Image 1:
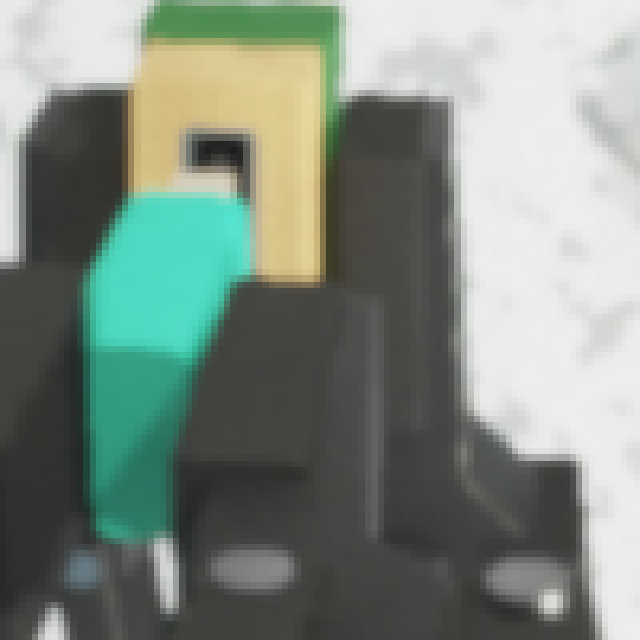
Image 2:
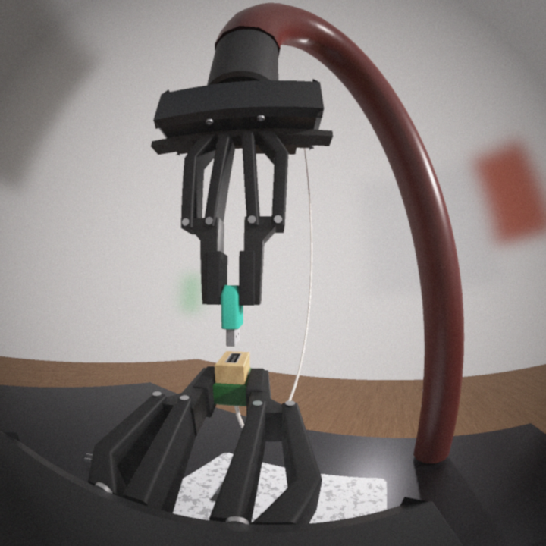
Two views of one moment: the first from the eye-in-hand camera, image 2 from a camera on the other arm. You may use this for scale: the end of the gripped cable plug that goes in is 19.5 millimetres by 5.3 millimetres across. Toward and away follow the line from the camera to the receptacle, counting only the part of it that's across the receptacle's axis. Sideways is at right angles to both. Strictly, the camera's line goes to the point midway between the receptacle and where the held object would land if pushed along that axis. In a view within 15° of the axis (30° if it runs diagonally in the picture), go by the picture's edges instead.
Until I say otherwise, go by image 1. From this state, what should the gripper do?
It's lined up and straight, so push it straight in.
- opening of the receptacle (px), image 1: (219, 232)
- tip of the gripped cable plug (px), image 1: (205, 270)
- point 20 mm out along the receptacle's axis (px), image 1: (189, 313)
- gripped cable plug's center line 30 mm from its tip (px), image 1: (153, 411)
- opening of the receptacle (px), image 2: (233, 357)
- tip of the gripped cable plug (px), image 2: (233, 342)
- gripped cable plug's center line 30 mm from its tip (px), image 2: (232, 295)
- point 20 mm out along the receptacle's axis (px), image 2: (233, 326)
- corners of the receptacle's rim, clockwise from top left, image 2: (232, 353), (240, 353), (235, 362), (225, 362)
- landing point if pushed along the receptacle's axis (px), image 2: (233, 357)
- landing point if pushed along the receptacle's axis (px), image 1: (219, 232)
